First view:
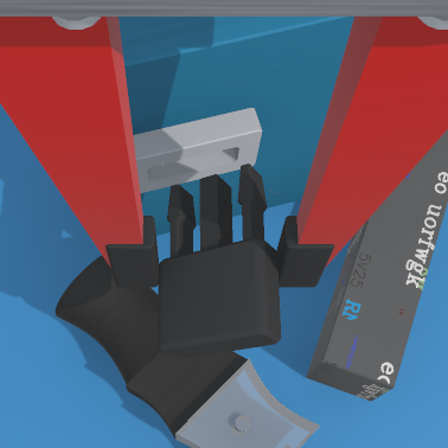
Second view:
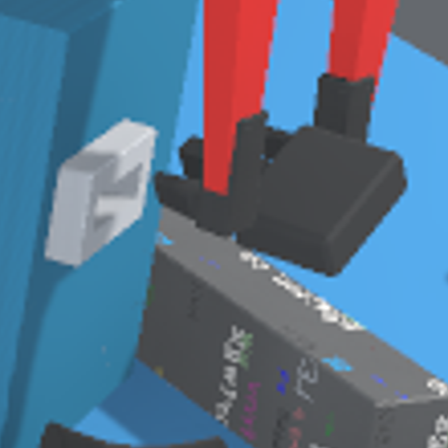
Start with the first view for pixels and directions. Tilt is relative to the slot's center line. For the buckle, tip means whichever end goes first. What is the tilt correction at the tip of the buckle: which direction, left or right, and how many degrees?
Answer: Left, 14.4°
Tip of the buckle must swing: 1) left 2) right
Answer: 1
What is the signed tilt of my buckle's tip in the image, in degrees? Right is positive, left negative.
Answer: 14.4°
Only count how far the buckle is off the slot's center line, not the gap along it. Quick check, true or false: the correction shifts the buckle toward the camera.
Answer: False
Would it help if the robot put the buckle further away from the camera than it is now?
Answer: Yes
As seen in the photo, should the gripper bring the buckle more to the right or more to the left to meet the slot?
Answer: It should bring it more to the left.
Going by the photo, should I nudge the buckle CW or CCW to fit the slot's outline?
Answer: Nudge it 30.3° CW.
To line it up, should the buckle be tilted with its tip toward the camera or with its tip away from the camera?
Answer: Tilt it 6.0° with its tip toward the camera.
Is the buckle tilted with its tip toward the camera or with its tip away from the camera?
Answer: It's tilted 6.0° with its tip away from the camera.
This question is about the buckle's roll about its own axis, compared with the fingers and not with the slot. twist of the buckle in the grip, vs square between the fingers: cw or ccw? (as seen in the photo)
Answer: ccw
